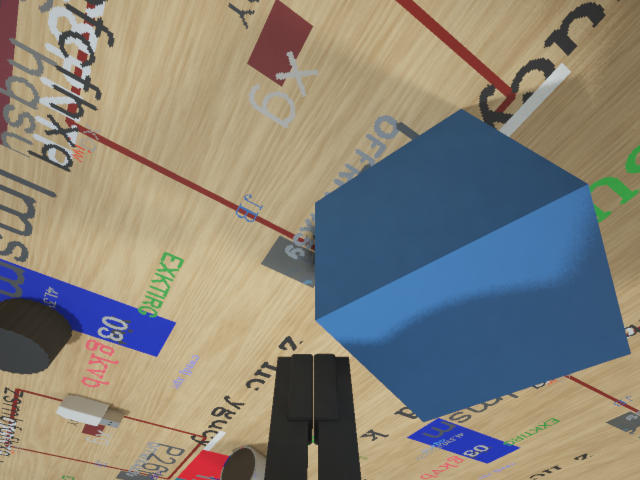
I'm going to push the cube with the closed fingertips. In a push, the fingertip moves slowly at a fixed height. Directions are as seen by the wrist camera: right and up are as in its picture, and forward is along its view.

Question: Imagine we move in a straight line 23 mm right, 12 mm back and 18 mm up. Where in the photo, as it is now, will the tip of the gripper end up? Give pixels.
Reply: (390, 322)

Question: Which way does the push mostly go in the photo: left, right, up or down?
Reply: right

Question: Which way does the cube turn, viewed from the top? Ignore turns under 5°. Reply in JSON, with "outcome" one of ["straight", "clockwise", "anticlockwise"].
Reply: {"outcome": "clockwise"}

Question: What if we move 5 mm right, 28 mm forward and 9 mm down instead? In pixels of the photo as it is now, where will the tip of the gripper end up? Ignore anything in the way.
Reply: (327, 361)

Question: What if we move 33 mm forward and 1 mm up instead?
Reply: (314, 334)

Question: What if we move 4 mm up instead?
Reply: (313, 355)
